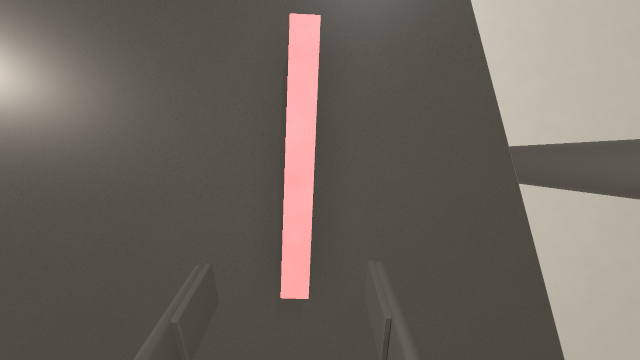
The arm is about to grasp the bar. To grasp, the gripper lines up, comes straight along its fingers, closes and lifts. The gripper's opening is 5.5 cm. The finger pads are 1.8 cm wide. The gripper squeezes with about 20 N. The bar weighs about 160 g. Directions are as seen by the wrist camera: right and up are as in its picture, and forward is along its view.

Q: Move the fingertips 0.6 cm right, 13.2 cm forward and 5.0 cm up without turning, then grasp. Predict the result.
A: It's held firmly, and lifts cleanly.

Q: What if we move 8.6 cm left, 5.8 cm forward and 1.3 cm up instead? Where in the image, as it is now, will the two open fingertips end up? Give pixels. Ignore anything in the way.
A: [109, 222] and [203, 220]

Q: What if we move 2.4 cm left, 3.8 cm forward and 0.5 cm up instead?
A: [199, 244] and [306, 242]

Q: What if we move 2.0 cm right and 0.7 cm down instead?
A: [271, 303] and [421, 300]

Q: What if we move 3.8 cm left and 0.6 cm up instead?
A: [113, 265] and [264, 263]
